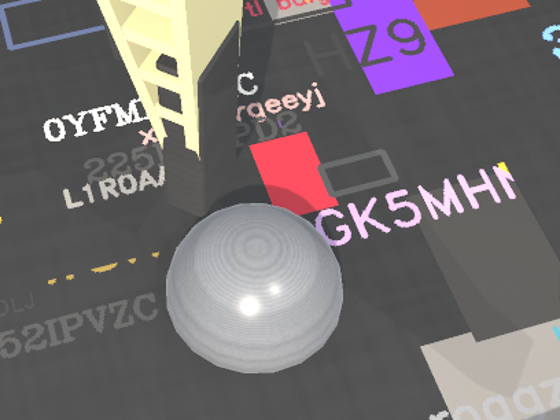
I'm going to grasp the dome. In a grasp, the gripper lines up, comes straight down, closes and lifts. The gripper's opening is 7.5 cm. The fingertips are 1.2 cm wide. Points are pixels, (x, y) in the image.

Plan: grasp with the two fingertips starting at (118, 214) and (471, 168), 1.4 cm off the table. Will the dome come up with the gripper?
No.
